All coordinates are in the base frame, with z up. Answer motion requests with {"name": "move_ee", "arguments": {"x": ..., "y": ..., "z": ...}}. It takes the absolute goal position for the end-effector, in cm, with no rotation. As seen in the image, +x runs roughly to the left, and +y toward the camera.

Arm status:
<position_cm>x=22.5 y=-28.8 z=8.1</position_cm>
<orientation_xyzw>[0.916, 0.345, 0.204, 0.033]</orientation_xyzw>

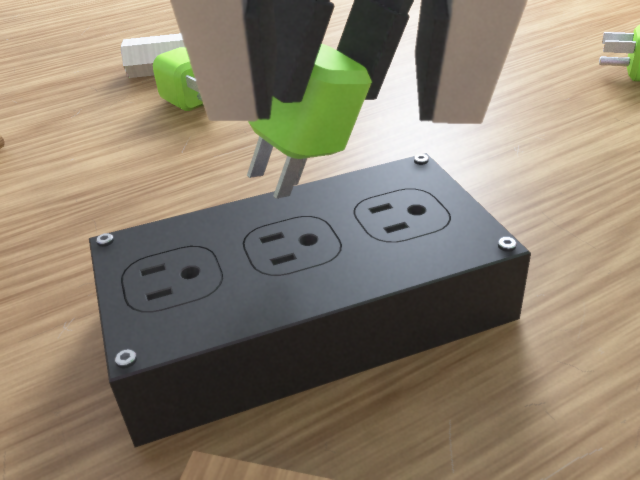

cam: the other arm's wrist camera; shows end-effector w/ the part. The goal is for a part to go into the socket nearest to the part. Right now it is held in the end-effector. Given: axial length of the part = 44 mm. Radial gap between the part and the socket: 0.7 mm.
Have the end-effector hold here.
{"name": "move_ee", "arguments": {"x": 22.5, "y": -28.8, "z": 8.1}}

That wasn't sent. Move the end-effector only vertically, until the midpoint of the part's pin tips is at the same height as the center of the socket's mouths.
{"name": "move_ee", "arguments": {"x": 22.5, "y": -28.8, "z": 6.1}}
